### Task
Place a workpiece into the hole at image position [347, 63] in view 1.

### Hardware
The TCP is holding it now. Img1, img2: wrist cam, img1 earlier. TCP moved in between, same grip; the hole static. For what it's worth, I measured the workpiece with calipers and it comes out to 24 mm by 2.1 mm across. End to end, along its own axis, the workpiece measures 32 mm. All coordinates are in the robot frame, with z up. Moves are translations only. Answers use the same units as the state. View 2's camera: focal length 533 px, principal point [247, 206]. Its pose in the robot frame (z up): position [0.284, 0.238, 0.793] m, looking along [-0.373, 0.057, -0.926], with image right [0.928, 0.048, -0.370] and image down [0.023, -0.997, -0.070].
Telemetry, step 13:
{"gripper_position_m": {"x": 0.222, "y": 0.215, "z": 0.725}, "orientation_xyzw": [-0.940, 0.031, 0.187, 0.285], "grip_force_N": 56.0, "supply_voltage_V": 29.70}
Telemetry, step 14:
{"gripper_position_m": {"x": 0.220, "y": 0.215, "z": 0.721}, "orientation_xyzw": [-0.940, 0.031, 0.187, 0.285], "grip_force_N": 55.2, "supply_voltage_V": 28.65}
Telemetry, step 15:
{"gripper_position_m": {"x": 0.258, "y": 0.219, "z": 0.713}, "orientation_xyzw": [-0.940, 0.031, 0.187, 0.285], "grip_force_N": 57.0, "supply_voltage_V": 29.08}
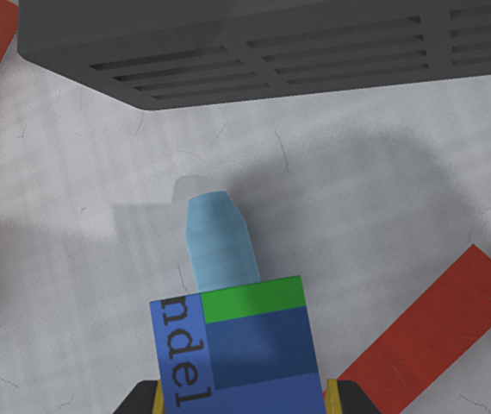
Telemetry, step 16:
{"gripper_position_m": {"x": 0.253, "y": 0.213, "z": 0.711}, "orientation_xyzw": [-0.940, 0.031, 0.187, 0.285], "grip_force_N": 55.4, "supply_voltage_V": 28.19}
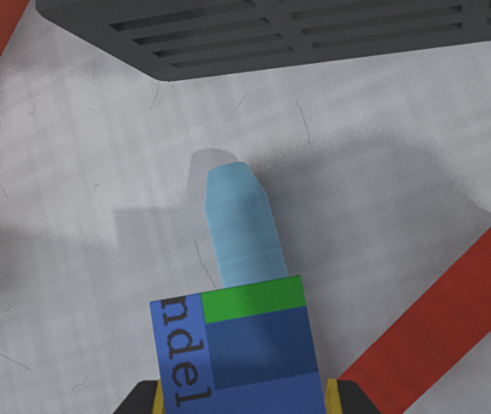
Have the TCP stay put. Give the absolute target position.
{"x": 0.253, "y": 0.213, "z": 0.711}
